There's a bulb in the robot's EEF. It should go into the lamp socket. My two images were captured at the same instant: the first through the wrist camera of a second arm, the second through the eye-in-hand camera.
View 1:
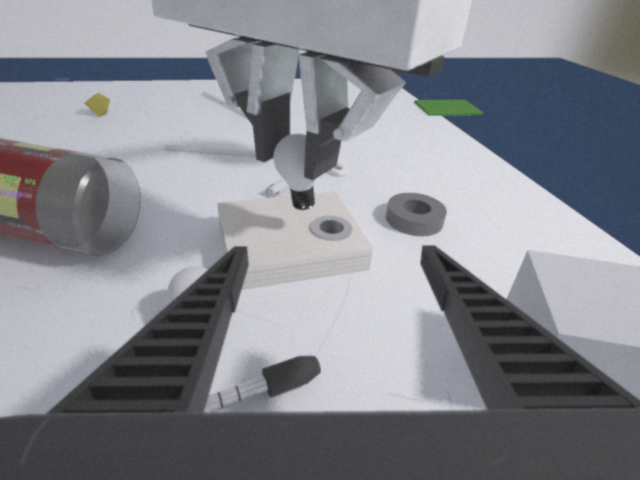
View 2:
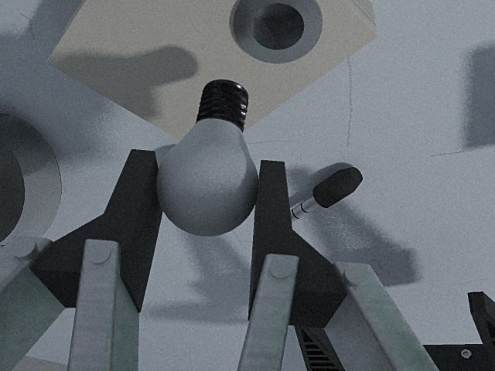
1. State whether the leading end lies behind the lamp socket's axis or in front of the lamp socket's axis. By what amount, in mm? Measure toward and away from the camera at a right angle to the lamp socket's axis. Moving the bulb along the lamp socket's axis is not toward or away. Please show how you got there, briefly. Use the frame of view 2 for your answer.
View 2: leading end at (226, 93), lamp socket at (277, 27)
View 1: leading end at (303, 204), lamp socket at (331, 226)
Let g be the gap along the axis, d the offset away from view 2's camera, and s the offset to the right in view 2
s ≈ -13.2 mm
In view 2 it looks 18.4 mm out along the axis: 0.57 g + 0.82 d + 0.07 s = 18.4
In view 1 it looks 11.9 mm out along the axis: 0.83 g - 0.48 d - 0.28 s = 11.9
Solving: g = 16.8 mm, d = 11.9 mm
Answer: Behind, 11.9 mm

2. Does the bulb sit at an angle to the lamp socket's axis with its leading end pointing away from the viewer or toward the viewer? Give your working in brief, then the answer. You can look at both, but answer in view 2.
Leading end at (226, 93)
30 mm back along its center line: (208, 184)
If it were straight, that would be at (215, 176)
The difference has a component of 10.0 px away from the viewer
At about 2.25 px/mm, that's 10.0 / 2.25 = 4.4 mm
Its rear end leans asin(4.4 / 30) = 8° that way, so its leading end points toward the viewer
Answer: Toward

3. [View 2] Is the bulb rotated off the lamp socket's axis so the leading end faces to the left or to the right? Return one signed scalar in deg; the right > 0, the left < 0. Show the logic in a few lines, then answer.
Leading end at (226, 93)
30 mm back along its center line: (208, 184)
If it were straight, that would be at (215, 176)
The difference has a component of 7.2 px to the left
At about 3.89 px/mm, that's 7.2 / 3.89 = 1.9 mm
Its rear end leans asin(1.9 / 30) = 4° that way, so its leading end points to the right
Answer: 4

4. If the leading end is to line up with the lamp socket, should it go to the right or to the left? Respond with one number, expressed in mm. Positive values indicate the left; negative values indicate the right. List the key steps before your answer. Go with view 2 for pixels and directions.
Leading end at (226, 93), lamp socket at (277, 27)
Gap along the axis ≈ 16.8 mm
Pushed straight in, it lands at (231, 57)
Its miss has a component of 43.5 px to the left
Scale that way ≈ 3.28 px/mm
Offset = 43.5 / 3.28 = 13.3 mm
Answer: -13.3
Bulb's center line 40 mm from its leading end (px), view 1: (296, 142)
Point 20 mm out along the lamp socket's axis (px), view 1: (334, 198)
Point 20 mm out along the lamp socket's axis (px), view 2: (275, 73)
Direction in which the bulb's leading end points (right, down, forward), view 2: [0.13, -0.89, 0.44]
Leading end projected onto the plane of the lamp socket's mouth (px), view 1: (302, 227)

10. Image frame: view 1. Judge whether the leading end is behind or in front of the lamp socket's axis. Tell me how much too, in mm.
In front, 3.0 mm

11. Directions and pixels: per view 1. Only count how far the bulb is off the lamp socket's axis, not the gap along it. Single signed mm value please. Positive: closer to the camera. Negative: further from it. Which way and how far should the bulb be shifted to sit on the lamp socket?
-3.0
